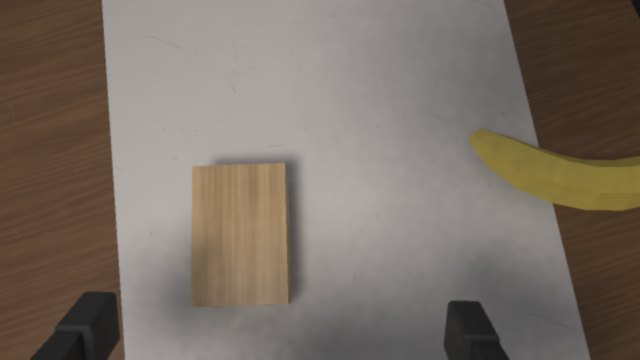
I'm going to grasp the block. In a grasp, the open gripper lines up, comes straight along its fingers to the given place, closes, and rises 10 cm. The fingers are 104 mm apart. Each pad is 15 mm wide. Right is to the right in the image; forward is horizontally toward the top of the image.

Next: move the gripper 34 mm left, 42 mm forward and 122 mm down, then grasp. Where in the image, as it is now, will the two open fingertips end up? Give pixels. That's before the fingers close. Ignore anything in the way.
(140, 233) and (329, 238)

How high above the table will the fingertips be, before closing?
18 mm

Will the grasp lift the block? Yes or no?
Yes

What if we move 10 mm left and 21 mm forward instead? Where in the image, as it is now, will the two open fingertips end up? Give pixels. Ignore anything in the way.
(93, 249) and (412, 257)

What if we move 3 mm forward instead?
(119, 307) and (444, 314)

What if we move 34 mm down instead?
(149, 314) and (424, 321)

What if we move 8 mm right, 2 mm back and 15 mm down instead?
(156, 320) and (458, 327)

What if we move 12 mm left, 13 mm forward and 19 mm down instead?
(107, 277) and (398, 284)

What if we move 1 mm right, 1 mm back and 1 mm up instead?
(120, 319) and (449, 327)

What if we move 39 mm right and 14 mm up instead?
(235, 317) and (588, 326)
